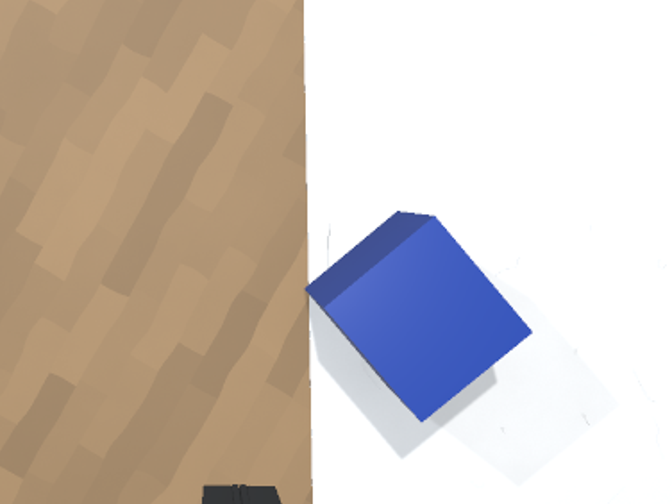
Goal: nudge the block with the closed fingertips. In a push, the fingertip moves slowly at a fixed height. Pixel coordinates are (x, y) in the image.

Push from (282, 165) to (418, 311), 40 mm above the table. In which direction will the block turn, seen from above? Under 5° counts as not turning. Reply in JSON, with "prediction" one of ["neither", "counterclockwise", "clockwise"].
{"prediction": "neither"}
